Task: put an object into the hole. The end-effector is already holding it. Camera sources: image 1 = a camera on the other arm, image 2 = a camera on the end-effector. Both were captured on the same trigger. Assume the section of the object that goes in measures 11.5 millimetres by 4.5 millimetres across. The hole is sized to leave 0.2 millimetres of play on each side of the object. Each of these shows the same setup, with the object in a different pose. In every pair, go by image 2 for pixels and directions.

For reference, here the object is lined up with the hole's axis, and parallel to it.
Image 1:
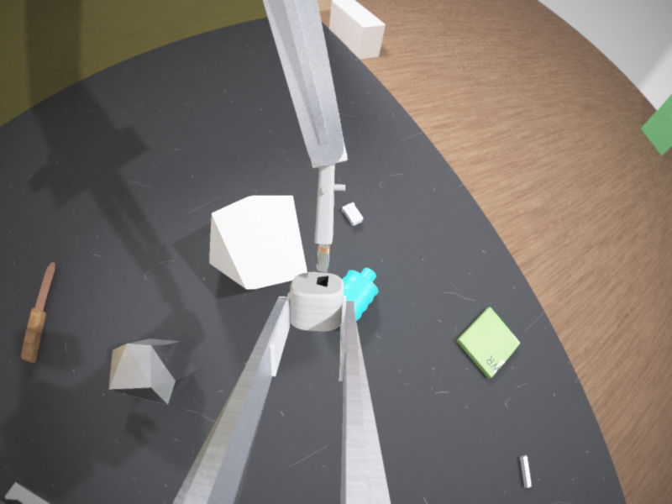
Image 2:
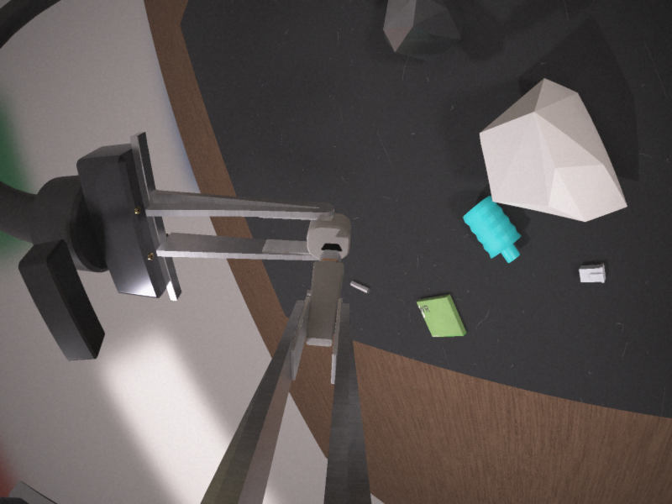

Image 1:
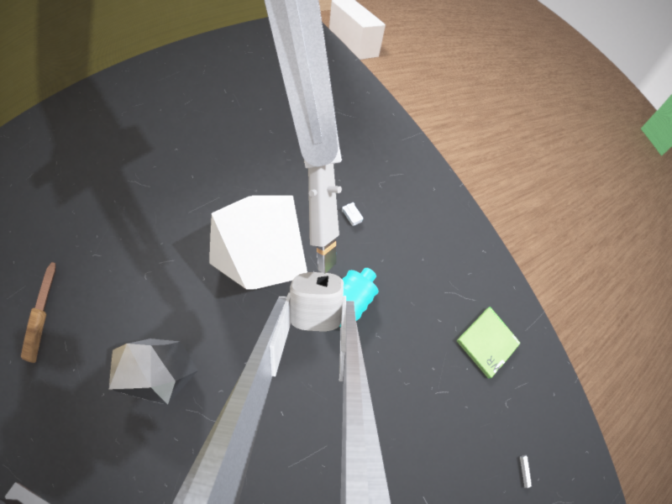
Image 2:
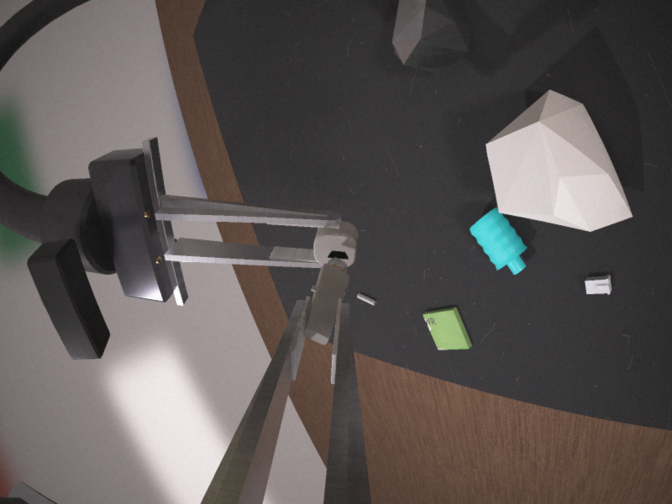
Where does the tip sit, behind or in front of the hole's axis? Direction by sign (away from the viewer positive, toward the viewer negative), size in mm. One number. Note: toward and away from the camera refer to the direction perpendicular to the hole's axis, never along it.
1.3

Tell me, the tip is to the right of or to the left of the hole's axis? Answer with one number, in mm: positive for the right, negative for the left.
1.1

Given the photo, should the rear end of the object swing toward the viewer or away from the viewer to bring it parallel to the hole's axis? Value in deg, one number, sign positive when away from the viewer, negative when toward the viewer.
5
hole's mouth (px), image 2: (338, 254)
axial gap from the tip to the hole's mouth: 5.8 mm

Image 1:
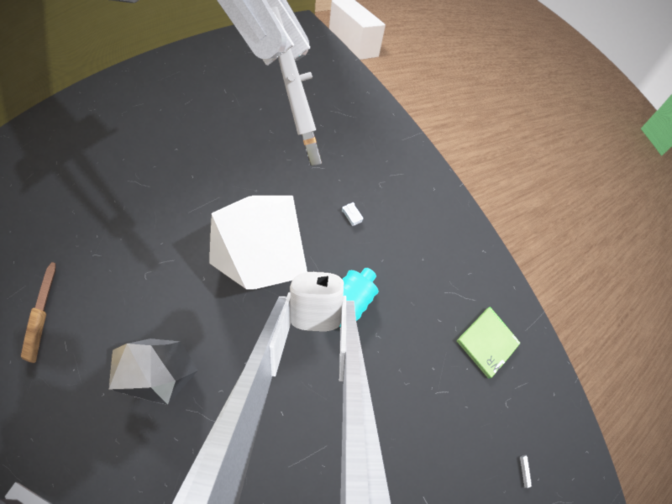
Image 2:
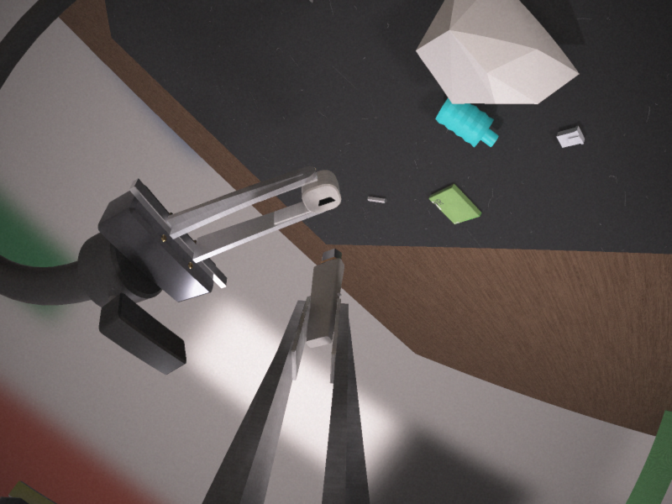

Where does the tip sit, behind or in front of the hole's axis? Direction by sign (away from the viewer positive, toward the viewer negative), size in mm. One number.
-4.2

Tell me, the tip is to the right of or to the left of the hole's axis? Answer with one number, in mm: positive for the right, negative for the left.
-1.1

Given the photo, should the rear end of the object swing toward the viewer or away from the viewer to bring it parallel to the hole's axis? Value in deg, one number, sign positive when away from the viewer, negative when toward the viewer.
16
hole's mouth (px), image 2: (325, 201)
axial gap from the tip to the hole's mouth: 48.9 mm
